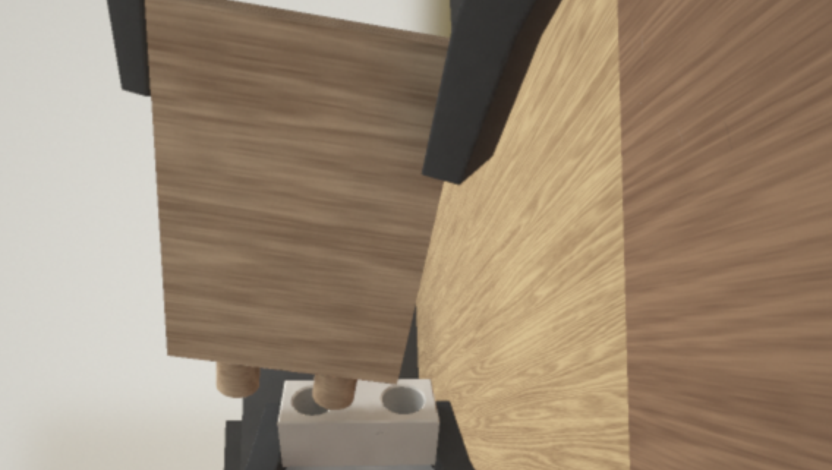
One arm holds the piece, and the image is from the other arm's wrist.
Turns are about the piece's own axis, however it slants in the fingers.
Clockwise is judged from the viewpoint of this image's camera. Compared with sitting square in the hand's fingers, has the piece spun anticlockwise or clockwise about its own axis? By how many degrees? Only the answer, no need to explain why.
anticlockwise, 24 deg
